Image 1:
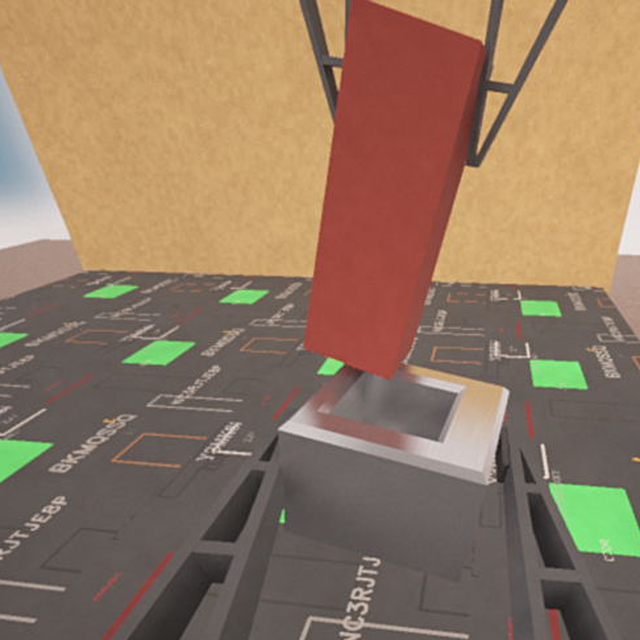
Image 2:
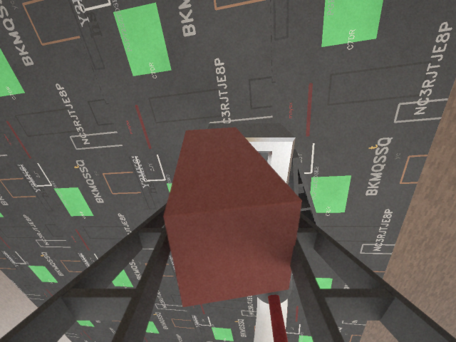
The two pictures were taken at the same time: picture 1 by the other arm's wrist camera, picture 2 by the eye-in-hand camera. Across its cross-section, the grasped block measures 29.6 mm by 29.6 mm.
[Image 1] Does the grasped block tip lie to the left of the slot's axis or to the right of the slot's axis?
left
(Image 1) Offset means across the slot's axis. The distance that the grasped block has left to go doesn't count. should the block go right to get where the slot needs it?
yes
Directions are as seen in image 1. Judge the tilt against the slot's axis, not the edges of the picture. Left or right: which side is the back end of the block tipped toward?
Right
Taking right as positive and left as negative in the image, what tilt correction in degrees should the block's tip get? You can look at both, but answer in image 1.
9°
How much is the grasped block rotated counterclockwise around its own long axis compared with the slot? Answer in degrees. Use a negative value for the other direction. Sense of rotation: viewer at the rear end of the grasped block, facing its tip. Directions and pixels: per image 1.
+2
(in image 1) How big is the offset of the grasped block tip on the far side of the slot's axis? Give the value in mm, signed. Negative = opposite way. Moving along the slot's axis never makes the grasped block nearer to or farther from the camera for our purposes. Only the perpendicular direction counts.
+24
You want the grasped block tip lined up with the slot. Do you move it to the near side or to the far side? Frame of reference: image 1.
near side
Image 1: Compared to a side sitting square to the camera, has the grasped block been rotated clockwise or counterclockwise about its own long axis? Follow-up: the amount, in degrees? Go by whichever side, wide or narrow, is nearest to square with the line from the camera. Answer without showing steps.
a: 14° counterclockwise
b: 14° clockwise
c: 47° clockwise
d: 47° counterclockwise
b
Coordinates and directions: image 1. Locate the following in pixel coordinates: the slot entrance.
x=398, y=397
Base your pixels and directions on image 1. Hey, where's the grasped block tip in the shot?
x=361, y=349
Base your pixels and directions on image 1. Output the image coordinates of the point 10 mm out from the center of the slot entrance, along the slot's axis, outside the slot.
x=401, y=368
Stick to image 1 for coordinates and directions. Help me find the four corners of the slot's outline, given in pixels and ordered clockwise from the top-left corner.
x=366, y=365, x=459, y=387, x=437, y=438, x=326, y=409
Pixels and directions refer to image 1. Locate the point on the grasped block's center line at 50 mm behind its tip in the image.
x=397, y=184
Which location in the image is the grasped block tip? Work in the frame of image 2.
x=212, y=152
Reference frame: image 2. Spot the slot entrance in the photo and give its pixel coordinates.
x=242, y=176
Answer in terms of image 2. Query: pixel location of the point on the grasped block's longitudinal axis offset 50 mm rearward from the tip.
x=221, y=192
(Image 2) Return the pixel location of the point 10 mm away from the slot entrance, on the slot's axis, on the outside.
x=243, y=183
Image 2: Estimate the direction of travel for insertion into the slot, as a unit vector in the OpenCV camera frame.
[0.00, -0.45, 0.89]
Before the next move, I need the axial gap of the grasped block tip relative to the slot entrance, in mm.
4 mm
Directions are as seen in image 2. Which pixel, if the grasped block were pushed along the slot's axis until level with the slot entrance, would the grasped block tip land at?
x=213, y=150
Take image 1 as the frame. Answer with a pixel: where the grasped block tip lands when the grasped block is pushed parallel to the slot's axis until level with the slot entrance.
x=360, y=360
